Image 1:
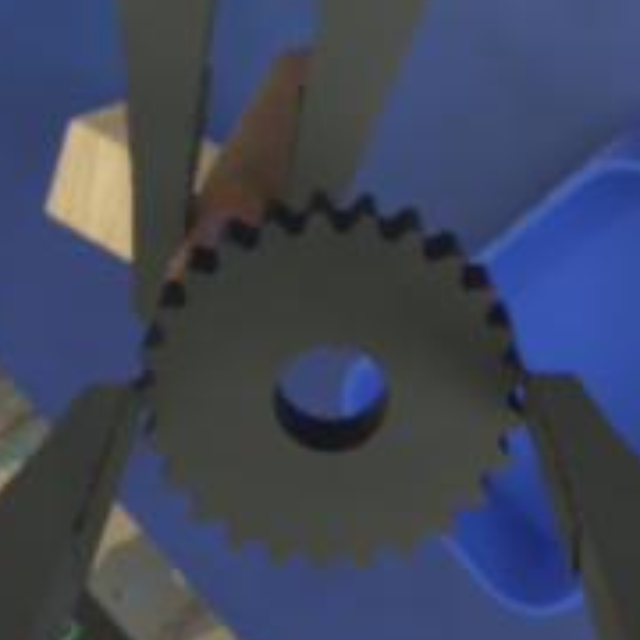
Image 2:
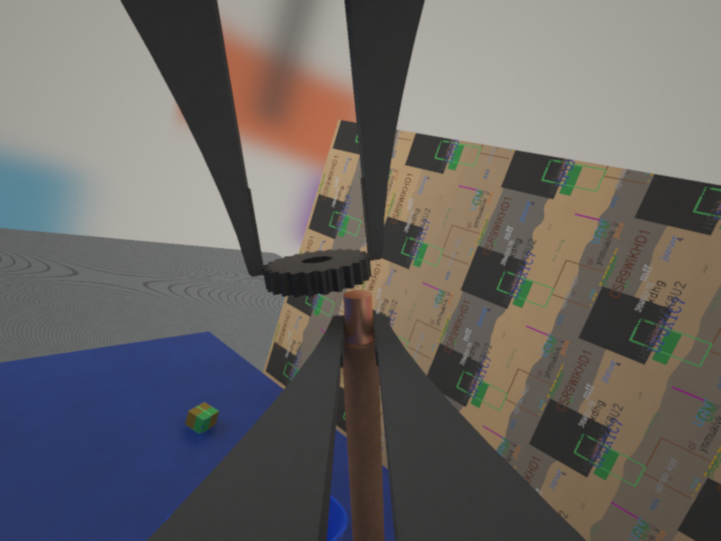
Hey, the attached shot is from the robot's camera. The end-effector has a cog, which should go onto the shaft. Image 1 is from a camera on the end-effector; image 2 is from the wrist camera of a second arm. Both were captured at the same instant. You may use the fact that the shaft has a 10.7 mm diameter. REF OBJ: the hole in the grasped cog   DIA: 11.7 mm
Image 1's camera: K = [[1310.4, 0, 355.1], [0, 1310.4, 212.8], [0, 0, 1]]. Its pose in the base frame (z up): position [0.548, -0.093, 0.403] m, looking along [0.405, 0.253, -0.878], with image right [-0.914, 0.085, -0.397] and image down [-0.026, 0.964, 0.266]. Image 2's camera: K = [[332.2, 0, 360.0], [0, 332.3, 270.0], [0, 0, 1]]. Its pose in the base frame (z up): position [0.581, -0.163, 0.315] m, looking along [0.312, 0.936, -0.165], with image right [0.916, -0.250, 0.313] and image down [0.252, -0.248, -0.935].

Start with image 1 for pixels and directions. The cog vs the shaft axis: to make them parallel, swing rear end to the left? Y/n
Yes

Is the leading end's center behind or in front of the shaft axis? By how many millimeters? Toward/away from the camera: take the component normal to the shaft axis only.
2.5 mm behind

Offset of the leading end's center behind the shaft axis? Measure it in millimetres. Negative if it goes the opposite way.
2.5
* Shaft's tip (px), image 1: (211, 294)
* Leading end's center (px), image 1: (331, 368)
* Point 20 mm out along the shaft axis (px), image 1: (180, 367)
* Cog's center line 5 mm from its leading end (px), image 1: (330, 388)
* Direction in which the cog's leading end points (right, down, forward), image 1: [-0.01, -0.29, 0.96]
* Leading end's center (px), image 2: (319, 279)
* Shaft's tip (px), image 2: (357, 294)
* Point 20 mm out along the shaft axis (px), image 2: (355, 240)
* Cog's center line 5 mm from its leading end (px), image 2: (317, 267)
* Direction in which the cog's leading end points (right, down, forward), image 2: [0.10, 0.97, 0.24]
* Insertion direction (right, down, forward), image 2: [0.04, 0.97, 0.24]
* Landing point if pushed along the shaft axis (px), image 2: (320, 292)
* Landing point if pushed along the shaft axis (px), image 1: (333, 351)

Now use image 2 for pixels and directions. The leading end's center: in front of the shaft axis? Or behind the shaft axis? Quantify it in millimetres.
5.2 mm behind
